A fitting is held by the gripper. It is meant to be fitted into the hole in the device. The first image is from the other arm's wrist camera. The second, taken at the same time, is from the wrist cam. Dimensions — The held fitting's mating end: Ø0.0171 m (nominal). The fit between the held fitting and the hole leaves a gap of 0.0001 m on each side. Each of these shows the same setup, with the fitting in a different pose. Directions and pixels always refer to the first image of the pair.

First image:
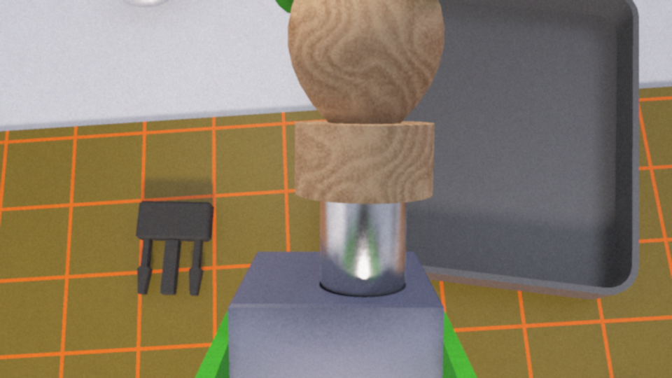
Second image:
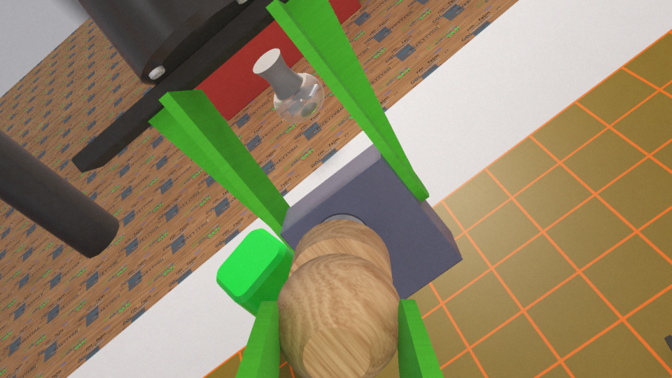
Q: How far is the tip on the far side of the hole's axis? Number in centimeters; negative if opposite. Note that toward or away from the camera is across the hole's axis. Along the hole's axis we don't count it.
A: 0.00

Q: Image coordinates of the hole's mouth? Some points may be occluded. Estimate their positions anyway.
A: (362, 283)

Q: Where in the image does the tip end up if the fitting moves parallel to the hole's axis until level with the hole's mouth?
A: (362, 283)

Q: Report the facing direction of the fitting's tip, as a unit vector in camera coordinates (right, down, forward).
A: [-0.01, 0.99, 0.14]

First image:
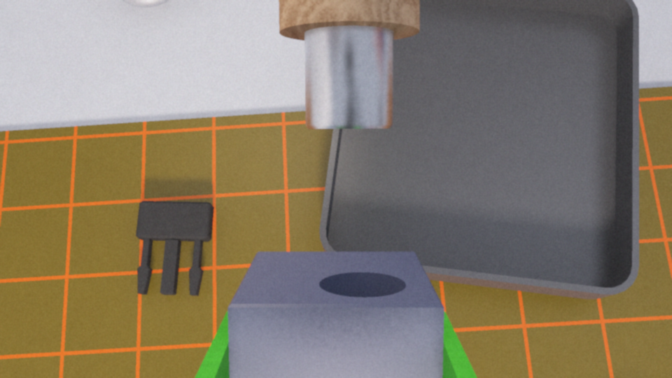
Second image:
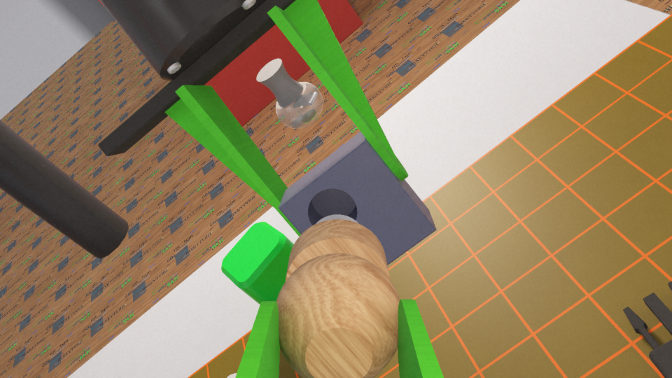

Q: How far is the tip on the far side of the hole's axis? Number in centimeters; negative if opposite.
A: 0.06

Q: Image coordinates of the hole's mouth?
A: (362, 283)

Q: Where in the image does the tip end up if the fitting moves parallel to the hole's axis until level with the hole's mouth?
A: (349, 282)

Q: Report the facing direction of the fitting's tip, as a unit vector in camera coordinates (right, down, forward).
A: [0.01, 1.00, 0.10]

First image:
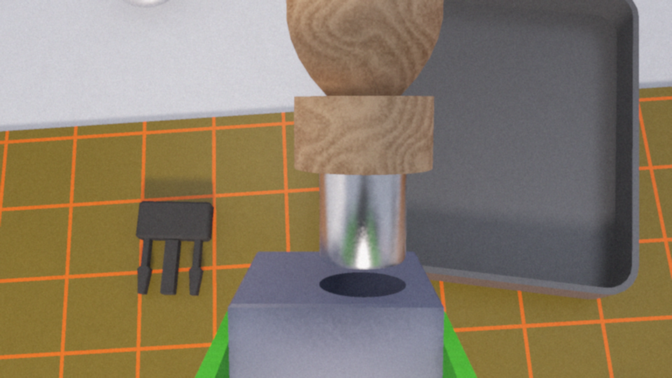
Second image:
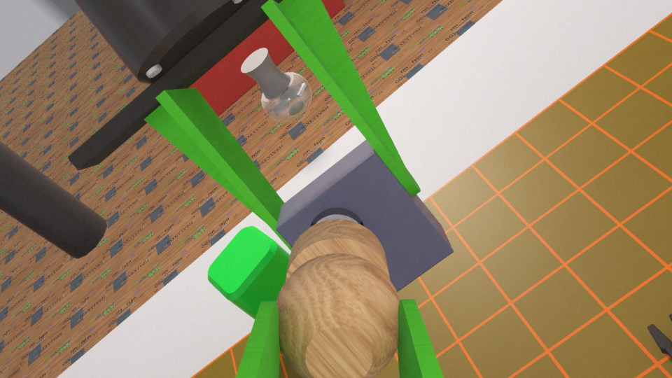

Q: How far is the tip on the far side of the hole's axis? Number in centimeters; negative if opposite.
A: 0.00

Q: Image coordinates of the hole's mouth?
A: (362, 283)

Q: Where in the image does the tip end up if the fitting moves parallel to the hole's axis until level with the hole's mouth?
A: (362, 283)

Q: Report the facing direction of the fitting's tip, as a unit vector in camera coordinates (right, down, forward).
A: [0.00, 0.99, 0.14]

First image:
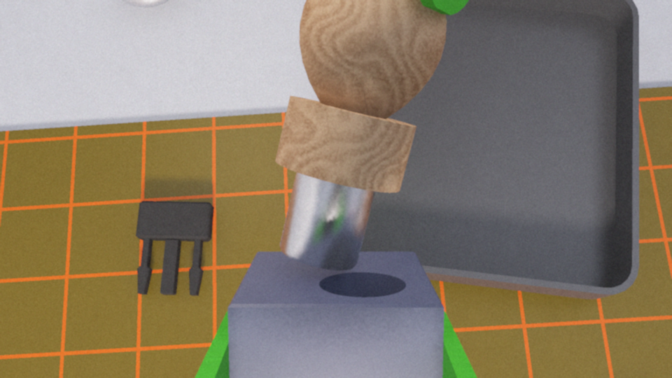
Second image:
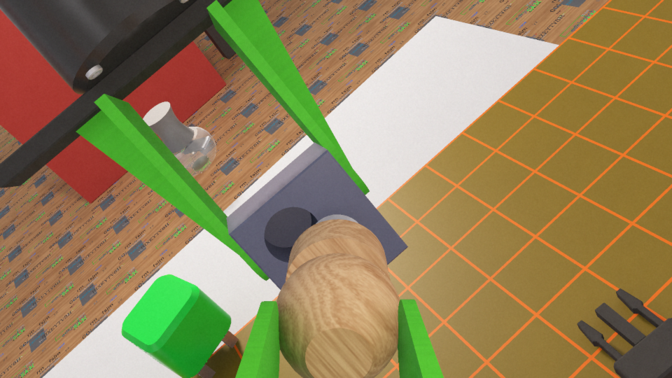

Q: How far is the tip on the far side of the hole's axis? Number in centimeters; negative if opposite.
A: 0.94

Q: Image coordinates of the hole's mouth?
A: (362, 283)

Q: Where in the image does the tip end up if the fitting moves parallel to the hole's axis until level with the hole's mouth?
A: (317, 271)

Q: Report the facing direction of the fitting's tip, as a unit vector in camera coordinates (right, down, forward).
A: [-0.23, 0.96, 0.16]

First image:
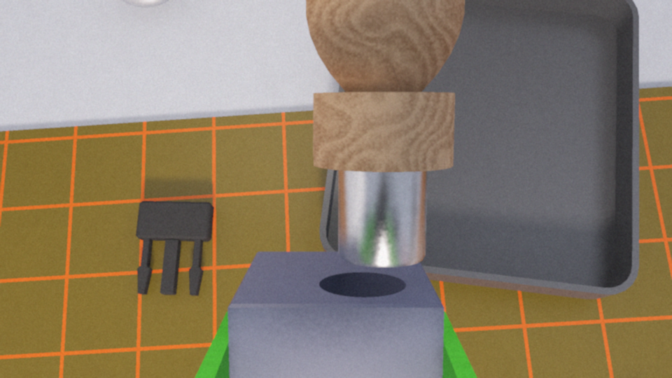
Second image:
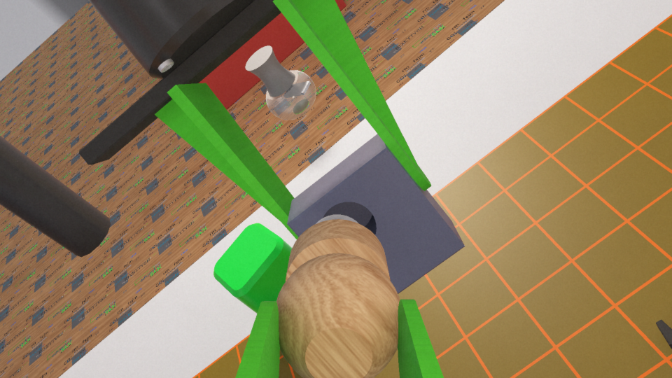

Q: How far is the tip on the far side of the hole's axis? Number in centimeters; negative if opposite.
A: -0.08

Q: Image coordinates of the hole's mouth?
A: (362, 283)

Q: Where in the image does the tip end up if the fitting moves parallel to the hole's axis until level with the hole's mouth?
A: (381, 285)

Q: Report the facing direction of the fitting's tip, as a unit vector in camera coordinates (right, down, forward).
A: [0.00, 0.99, 0.14]
